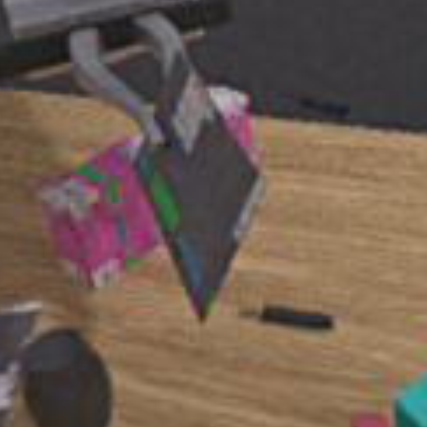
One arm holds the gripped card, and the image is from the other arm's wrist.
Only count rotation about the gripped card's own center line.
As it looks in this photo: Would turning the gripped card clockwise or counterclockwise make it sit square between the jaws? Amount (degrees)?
counterclockwise, 29°

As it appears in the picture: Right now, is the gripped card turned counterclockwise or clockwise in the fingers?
clockwise

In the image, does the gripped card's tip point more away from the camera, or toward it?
toward

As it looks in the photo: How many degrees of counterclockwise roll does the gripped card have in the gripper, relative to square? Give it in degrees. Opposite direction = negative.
-29
